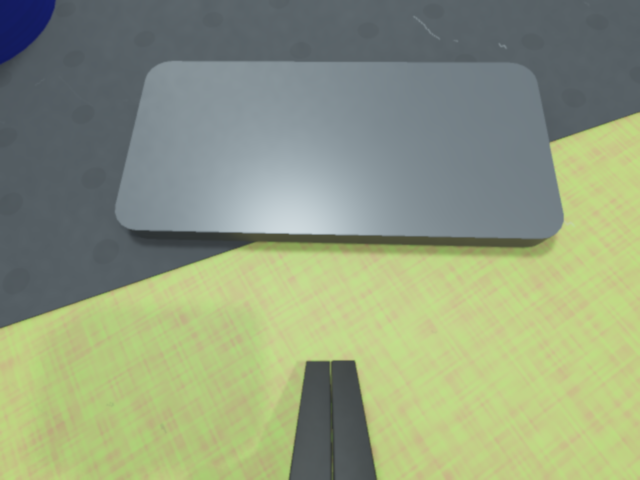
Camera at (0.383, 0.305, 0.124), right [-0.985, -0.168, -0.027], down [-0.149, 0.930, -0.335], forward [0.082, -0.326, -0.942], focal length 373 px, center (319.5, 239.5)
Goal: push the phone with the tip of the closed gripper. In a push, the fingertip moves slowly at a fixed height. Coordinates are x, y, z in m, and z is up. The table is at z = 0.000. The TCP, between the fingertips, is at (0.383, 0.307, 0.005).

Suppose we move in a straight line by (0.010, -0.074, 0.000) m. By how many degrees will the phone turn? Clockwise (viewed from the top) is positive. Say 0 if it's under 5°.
0

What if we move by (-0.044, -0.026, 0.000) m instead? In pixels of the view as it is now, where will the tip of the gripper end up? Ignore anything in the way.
(483, 317)

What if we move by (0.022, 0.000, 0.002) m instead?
(258, 366)

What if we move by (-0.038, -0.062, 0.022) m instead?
(496, 177)

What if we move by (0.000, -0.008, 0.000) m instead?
(336, 350)
